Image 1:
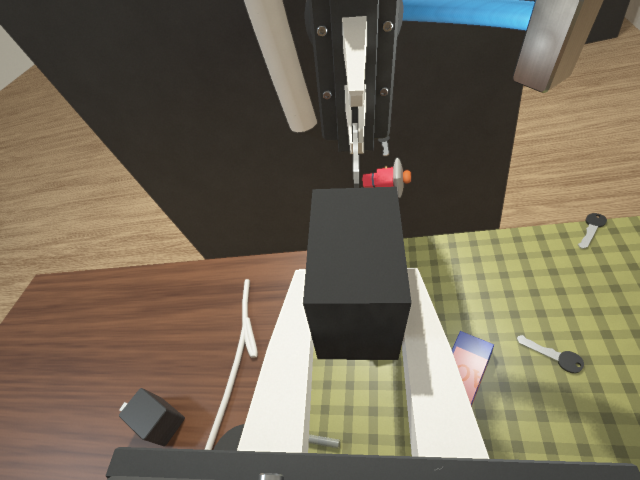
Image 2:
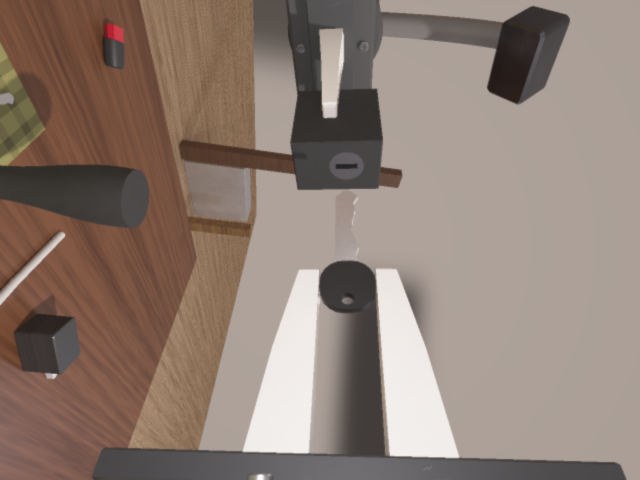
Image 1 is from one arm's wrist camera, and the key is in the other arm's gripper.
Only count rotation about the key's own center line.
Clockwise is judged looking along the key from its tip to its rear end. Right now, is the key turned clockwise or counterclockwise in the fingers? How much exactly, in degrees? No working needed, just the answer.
0.0 degrees
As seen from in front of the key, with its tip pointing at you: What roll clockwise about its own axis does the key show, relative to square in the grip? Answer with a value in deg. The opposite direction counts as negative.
0.0
